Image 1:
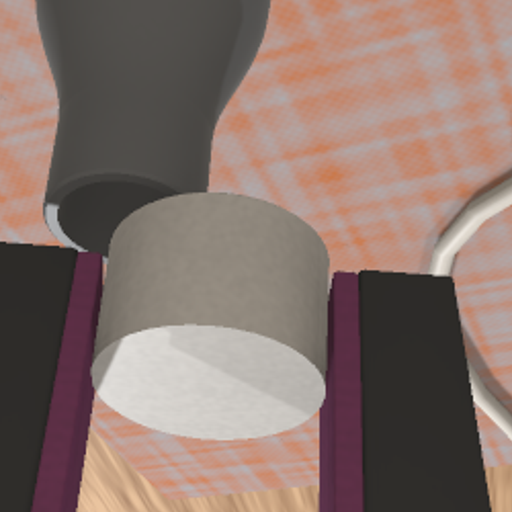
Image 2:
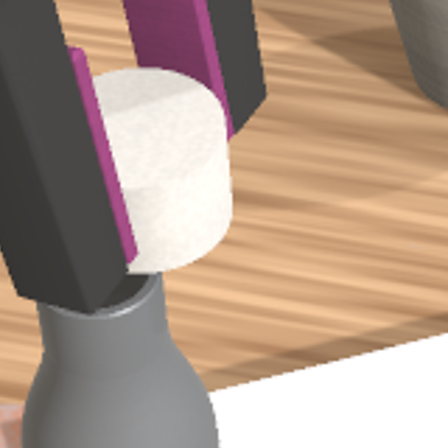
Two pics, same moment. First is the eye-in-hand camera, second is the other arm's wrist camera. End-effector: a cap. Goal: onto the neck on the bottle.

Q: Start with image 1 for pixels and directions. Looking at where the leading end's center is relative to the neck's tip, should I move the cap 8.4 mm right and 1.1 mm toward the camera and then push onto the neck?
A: No. That move goes the wrong way. Shift the cap 8.4 mm left and 1.1 mm toward the camera. Then push it straight on.
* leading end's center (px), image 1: (218, 258)
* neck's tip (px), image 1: (123, 222)
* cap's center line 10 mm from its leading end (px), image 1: (209, 359)
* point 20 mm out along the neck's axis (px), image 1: (95, 433)
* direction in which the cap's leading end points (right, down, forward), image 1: [0.09, -0.85, 0.52]
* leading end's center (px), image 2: (146, 213)
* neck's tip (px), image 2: (96, 271)
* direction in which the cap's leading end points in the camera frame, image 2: [0.00, 0.64, 0.77]
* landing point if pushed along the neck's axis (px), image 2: (148, 226)
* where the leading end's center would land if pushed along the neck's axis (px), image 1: (220, 240)
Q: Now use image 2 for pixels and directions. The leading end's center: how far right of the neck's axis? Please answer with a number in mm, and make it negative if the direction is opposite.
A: 6.1
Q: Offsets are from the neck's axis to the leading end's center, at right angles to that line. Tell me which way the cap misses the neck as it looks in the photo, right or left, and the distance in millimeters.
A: Right, 6.1 millimeters
